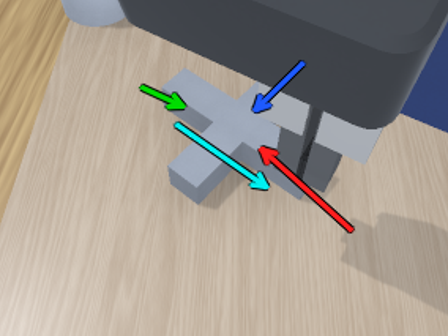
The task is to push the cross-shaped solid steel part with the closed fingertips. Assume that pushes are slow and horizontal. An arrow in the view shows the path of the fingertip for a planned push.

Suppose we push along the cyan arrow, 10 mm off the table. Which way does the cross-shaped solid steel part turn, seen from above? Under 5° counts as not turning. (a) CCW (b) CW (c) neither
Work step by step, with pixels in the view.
The push goes from [177, 124] to [266, 186].
In the view, it goes mostly right.
The center of mass is at [238, 130].
The push's line passes below the center of mass.
Pushing right, below the center of mass, turns it counterclockwise.
Answer: a
